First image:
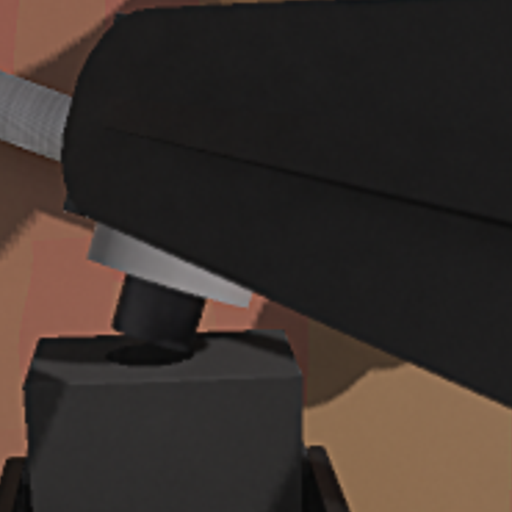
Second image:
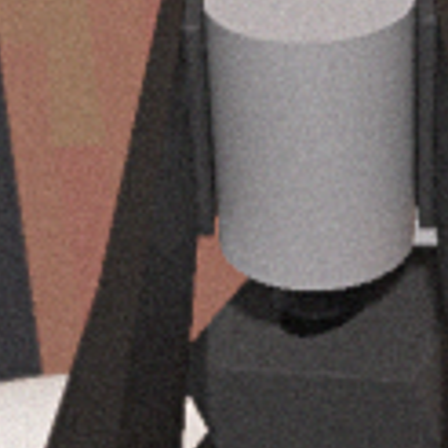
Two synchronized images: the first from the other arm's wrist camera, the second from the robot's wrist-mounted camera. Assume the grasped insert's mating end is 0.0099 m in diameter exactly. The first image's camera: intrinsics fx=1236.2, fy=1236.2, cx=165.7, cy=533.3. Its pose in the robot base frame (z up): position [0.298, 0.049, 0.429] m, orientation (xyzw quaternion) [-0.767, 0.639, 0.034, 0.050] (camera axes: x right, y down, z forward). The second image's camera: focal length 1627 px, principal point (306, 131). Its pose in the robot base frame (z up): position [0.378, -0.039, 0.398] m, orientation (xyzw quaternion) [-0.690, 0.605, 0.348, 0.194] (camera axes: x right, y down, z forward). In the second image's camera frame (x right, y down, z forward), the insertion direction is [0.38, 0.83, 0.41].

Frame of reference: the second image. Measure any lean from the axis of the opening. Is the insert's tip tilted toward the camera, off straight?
No.
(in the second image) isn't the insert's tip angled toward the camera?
no
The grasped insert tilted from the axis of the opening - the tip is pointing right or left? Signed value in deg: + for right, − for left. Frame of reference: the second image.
-19.6
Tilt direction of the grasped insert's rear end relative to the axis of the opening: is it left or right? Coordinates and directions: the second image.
right
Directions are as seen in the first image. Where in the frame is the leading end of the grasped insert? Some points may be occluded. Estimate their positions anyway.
(150, 340)
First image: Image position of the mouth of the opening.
(150, 354)
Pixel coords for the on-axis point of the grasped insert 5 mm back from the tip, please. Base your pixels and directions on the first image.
(162, 298)
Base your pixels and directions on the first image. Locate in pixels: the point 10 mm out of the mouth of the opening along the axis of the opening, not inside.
(146, 270)
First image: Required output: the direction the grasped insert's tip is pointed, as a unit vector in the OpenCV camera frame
[-0.29, 0.93, 0.22]
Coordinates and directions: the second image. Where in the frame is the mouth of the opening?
(326, 303)
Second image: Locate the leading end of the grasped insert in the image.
(318, 291)
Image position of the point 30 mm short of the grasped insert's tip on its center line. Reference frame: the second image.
(309, 24)
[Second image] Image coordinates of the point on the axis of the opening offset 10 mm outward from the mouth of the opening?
(288, 225)
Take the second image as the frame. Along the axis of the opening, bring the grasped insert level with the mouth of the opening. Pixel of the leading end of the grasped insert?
(325, 305)
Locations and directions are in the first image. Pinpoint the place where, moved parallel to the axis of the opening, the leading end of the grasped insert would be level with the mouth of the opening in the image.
(151, 355)
